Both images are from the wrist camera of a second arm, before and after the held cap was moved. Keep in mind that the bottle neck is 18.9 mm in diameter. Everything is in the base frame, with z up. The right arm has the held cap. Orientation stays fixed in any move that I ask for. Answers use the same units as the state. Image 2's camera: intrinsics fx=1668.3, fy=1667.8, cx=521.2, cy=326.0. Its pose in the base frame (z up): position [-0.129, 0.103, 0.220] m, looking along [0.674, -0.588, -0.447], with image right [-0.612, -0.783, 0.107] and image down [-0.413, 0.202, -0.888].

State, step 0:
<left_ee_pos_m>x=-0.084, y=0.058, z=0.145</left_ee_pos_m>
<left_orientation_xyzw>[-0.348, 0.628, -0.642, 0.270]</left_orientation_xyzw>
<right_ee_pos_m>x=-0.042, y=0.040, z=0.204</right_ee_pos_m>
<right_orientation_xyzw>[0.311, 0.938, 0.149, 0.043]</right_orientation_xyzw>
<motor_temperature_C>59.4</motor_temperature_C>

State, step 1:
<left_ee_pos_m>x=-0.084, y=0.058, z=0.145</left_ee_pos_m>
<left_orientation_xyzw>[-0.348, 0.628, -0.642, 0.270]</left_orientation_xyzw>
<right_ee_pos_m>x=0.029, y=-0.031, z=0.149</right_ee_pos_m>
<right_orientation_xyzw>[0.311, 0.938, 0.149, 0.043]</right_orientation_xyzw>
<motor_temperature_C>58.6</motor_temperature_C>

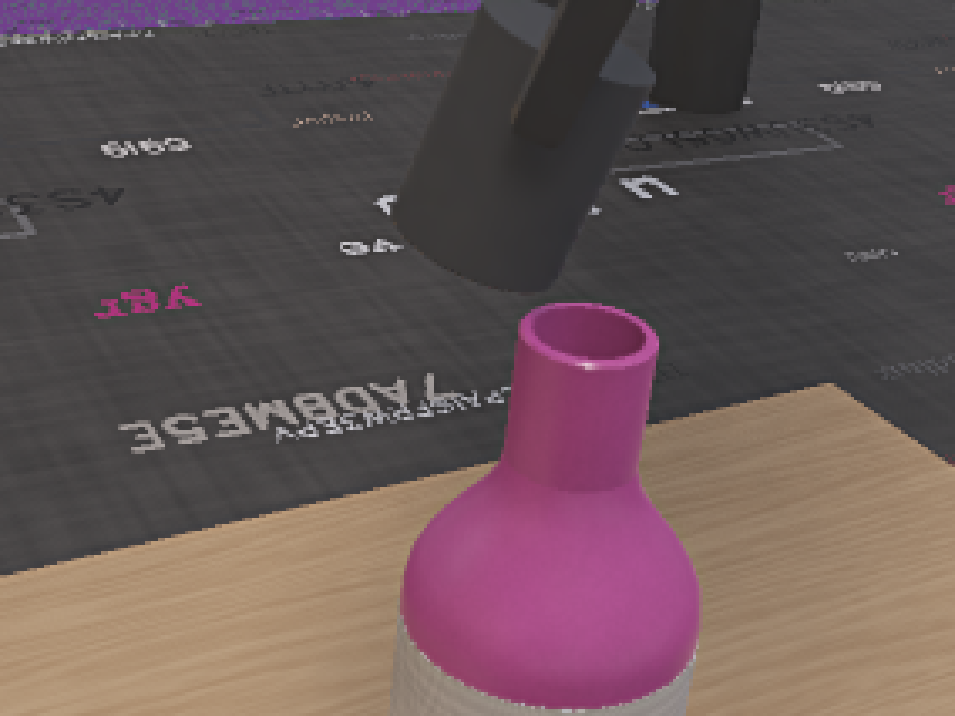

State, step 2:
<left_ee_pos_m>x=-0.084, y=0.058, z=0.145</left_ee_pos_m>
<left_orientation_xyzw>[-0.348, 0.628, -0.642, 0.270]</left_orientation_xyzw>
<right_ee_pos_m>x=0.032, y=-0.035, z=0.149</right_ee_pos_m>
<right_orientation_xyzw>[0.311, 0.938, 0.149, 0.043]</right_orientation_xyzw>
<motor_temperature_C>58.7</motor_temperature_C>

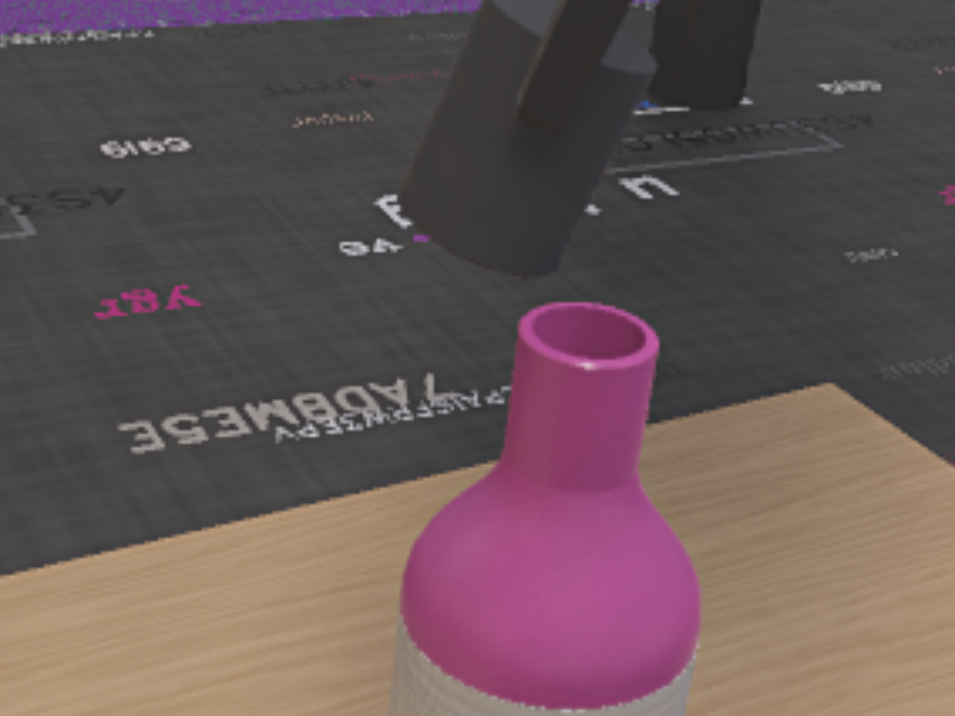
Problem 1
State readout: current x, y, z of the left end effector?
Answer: x=-0.084, y=0.058, z=0.145
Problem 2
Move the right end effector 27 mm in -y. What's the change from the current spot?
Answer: x=0.000, y=-0.027, z=0.000
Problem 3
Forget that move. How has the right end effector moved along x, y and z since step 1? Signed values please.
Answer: x=0.003, y=-0.004, z=0.000
